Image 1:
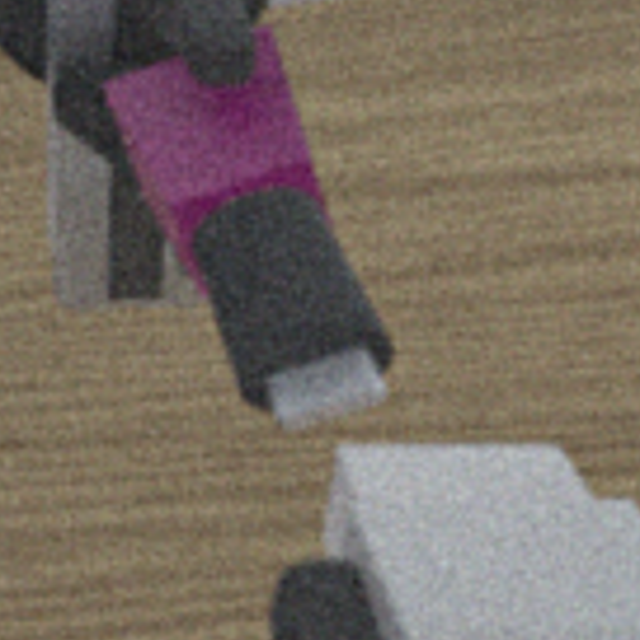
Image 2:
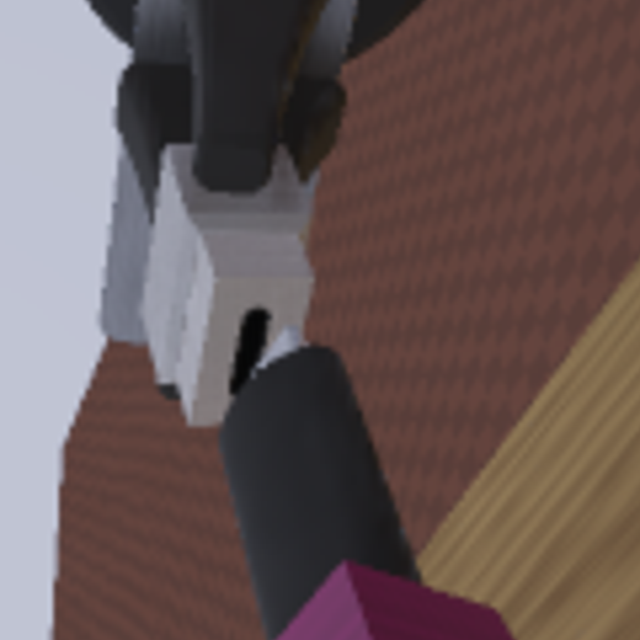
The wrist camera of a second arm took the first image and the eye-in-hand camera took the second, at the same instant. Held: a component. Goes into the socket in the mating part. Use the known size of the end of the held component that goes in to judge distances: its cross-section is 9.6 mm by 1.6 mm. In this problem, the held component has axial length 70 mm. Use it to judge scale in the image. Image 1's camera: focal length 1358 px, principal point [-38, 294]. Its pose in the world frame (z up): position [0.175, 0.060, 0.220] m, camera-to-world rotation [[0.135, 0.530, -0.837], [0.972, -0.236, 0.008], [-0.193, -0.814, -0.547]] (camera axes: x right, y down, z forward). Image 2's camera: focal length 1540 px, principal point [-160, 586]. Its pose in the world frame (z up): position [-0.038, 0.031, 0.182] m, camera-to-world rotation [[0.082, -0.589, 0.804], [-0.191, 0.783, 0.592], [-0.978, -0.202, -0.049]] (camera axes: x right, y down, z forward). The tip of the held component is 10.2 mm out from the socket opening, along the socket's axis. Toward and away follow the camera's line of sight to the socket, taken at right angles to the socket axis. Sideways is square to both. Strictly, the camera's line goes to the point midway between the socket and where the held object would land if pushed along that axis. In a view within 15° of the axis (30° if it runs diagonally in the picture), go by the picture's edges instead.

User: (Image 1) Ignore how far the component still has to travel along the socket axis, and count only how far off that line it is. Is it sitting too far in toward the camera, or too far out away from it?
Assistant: Too far in toward the camera
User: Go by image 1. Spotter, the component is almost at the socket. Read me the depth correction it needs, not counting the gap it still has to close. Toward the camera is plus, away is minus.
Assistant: -4.1 mm
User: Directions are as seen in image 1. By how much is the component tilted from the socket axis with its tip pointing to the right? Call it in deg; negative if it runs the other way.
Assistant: 0
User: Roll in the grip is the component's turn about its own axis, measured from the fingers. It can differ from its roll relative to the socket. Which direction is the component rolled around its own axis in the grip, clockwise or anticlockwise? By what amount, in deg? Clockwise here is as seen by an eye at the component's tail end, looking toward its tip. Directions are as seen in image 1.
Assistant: Clockwise, 20 degrees
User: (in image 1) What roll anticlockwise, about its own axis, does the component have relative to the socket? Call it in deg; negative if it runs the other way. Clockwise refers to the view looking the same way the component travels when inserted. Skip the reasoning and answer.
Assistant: -22
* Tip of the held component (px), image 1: [333, 410]
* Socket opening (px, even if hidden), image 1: [438, 493]
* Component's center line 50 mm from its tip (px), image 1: [232, 175]
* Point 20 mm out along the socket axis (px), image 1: [371, 365]
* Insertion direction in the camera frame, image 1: [0.00, 0.47, -0.88]
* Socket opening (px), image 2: [249, 354]
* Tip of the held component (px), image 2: [267, 365]
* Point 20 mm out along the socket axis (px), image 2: [291, 488]
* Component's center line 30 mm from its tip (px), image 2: [338, 601]
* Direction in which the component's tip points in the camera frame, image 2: [0.02, -0.69, 0.72]
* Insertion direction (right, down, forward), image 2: [0.01, -0.69, 0.72]
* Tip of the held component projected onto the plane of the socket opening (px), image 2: [246, 300]
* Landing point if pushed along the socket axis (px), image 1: [364, 480]
